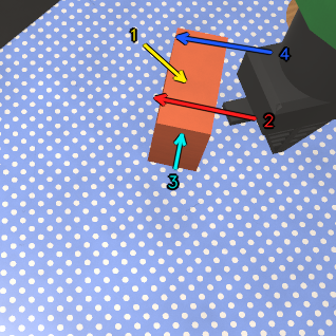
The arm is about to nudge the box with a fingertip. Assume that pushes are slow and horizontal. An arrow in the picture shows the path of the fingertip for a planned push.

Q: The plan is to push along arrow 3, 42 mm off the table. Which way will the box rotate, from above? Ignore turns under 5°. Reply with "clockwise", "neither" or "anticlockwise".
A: neither

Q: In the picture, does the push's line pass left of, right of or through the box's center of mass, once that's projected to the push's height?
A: Through it

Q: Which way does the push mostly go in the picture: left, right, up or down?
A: up
